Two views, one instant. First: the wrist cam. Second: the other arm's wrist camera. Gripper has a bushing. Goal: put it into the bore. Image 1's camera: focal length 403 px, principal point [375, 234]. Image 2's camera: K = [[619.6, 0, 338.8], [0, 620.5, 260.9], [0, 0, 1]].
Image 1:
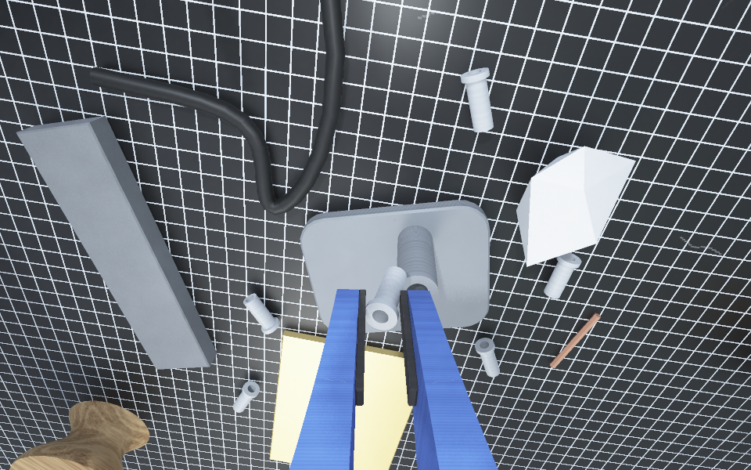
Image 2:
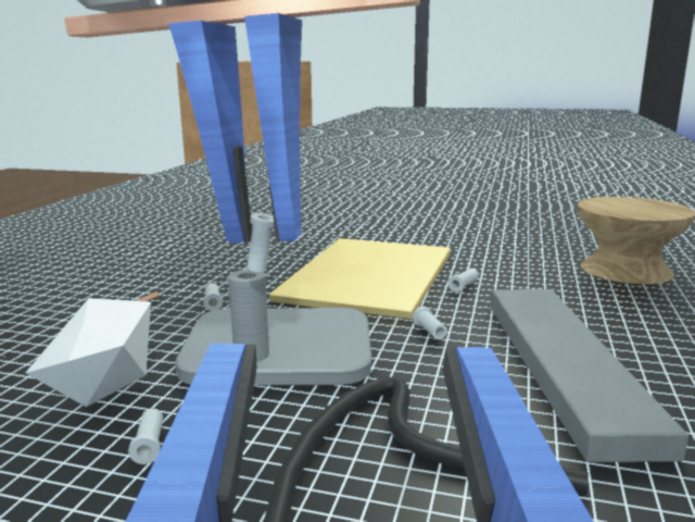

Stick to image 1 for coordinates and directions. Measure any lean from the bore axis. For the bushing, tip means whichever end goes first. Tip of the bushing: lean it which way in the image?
Left

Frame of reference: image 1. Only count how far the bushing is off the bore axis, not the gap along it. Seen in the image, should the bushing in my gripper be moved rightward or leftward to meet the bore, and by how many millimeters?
Rightward, 6.8 mm

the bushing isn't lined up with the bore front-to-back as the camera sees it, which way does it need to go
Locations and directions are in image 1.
back, away from the camera

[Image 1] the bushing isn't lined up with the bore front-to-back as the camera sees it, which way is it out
forward, toward the camera

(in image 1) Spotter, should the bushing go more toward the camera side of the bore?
No
